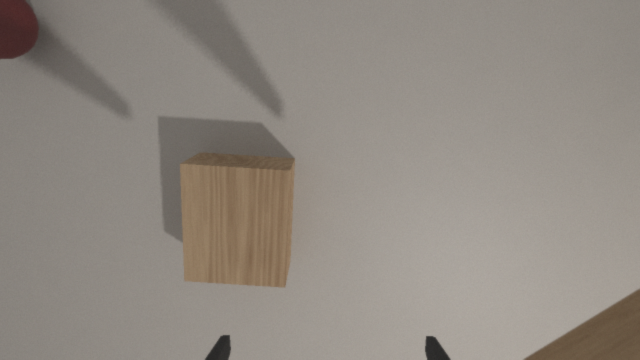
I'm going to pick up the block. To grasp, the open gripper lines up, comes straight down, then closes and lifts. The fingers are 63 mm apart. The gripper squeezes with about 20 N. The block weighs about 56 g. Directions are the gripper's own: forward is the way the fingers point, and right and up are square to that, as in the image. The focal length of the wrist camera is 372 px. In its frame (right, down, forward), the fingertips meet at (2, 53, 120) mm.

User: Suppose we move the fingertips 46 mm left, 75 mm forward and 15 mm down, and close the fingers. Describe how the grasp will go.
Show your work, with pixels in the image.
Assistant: Open fingertips: (181, 270) and (299, 270)
Their height above the table: 22 mm
Way in: clear.
The fingers overlap it by 7 mm from their tips.
Width at the pads: 51 mm
Once gripped, the pads press on it head-on.
Weight: about 56 g
Center of mass: (241, 217), 28 mm horizontally from the middle of where it's gripped
The pads can hold that.
Answer: It's held firmly, and lifts cleanly.

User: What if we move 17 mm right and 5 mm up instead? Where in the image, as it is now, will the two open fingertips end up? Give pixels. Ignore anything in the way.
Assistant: (282, 329) and (480, 330)

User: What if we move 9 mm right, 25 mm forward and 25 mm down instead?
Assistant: (271, 351) and (427, 352)
